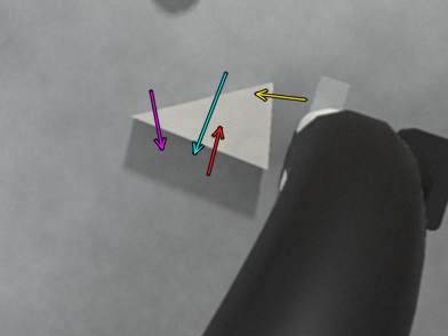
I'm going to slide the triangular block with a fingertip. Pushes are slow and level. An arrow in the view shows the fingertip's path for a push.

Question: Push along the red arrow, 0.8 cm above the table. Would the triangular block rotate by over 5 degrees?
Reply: No.
